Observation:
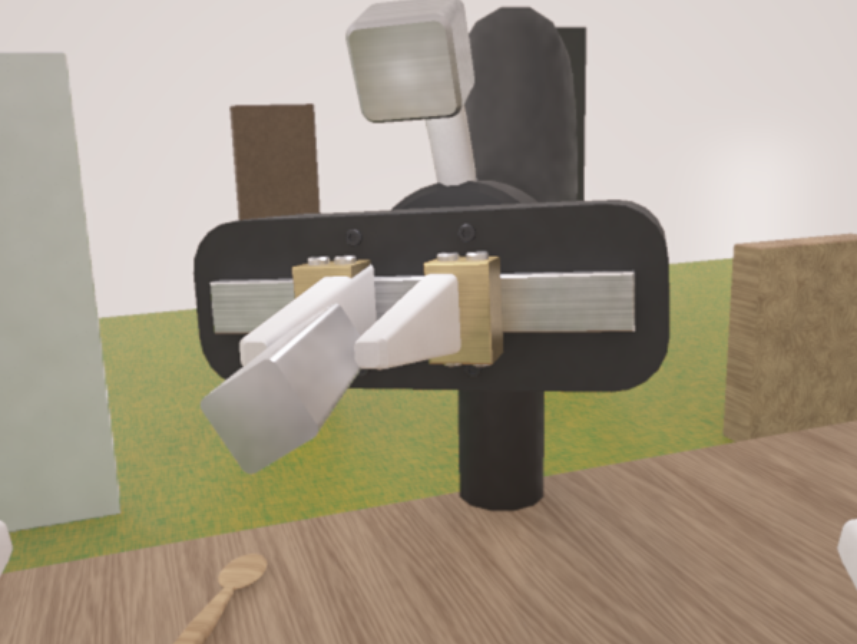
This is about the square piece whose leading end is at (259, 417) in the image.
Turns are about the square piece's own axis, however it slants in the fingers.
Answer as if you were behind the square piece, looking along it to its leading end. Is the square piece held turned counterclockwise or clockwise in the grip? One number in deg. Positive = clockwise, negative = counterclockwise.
29.3

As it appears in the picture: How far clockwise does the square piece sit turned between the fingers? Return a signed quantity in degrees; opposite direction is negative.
-29.3
